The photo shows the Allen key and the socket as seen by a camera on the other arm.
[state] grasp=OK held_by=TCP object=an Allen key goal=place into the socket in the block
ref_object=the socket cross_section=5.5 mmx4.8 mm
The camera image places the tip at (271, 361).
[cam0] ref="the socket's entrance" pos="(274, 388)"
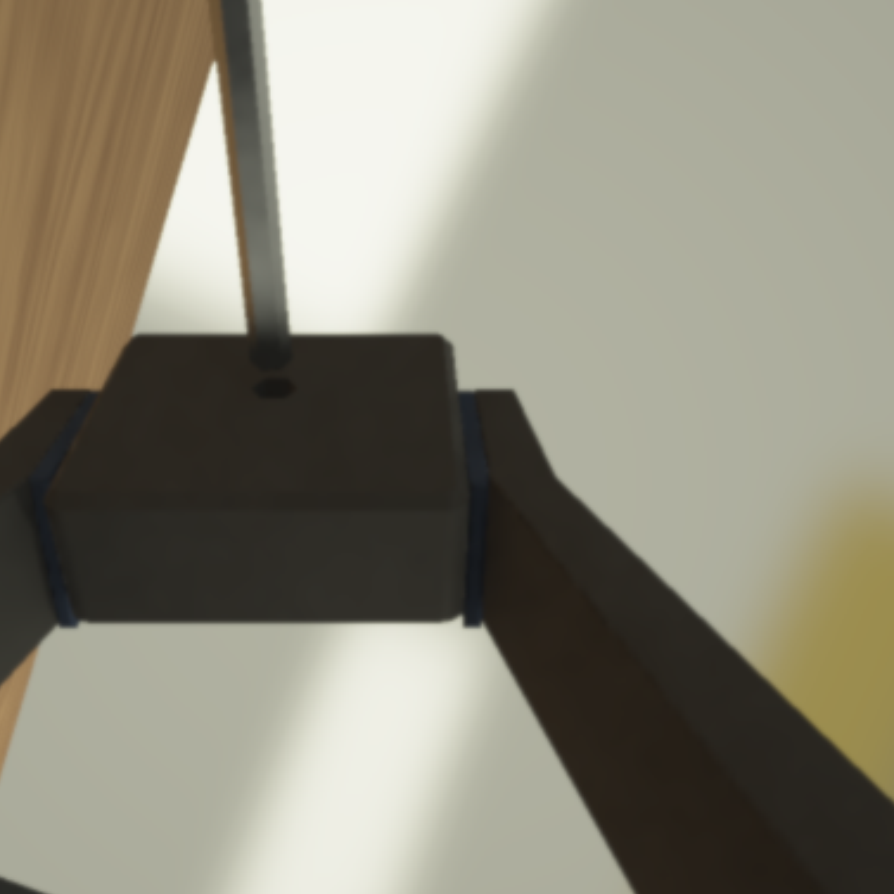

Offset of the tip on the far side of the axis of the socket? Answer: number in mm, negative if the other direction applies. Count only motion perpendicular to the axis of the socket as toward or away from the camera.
0.0
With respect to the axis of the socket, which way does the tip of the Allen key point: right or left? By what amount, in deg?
right, 1 deg
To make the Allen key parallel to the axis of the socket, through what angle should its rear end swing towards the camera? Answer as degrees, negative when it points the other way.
-4
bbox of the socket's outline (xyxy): [251, 378, 297, 398]
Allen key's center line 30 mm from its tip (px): (244, 88)
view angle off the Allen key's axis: 59 deg
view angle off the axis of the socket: 62 deg
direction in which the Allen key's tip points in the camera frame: [0.00, 0.78, 0.62]
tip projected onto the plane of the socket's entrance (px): (273, 388)
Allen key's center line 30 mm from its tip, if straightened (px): (248, 82)
